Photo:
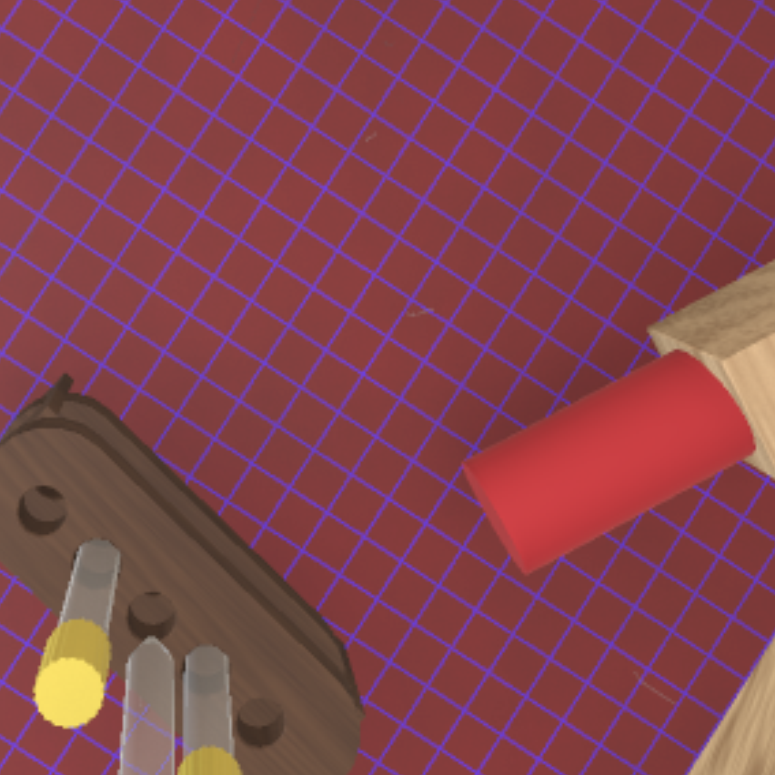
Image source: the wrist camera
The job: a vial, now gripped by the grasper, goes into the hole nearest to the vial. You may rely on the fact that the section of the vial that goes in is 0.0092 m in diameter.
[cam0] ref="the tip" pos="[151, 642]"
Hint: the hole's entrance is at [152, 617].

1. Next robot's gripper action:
Shift the vial 3.0 mm toward the viewer. Then push it straight in.
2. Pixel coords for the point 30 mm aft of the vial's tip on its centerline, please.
[148, 744]
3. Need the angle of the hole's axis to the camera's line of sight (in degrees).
30°
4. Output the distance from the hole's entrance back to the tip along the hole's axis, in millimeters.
3.7 mm
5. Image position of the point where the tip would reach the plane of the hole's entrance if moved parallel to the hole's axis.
[152, 631]
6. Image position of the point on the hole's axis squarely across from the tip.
[151, 627]
